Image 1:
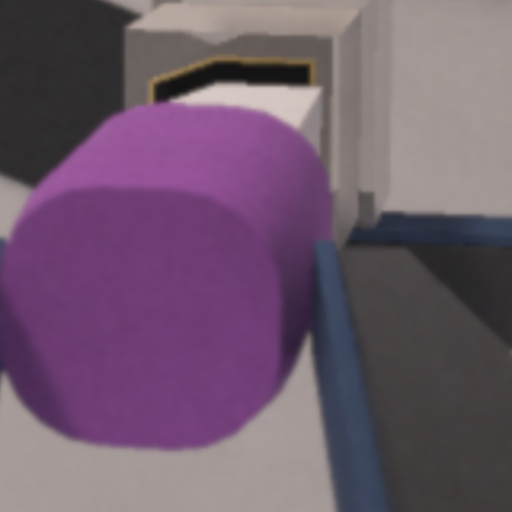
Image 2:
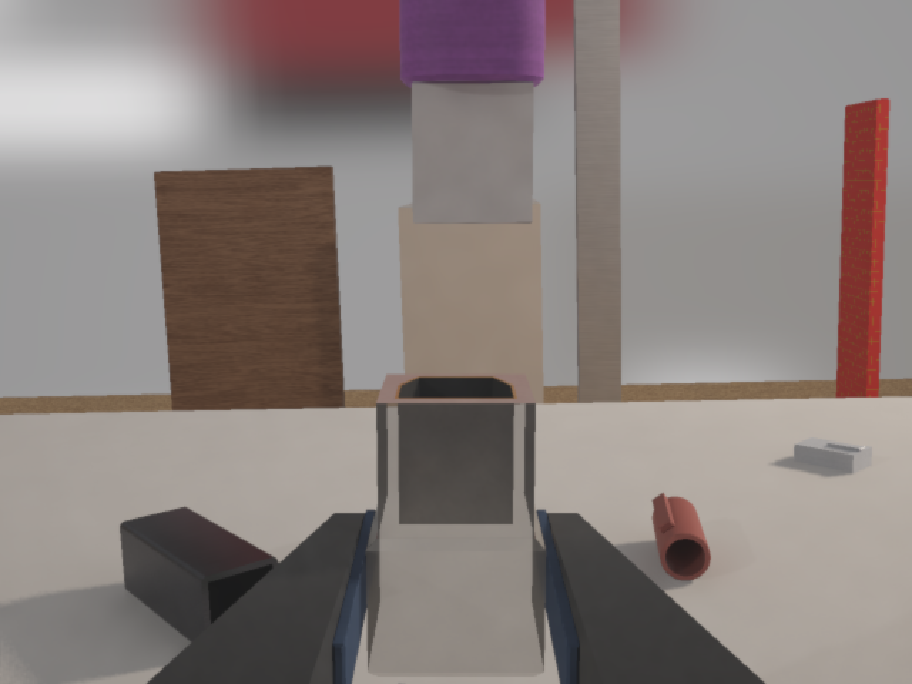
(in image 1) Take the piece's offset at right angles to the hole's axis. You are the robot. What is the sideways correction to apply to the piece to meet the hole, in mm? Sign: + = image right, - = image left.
-4 mm

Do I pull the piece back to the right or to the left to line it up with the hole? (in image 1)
left

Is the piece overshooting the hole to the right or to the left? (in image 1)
right

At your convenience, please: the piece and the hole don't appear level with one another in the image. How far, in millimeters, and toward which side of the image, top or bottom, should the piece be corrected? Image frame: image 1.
Toward the bottom, 2 mm
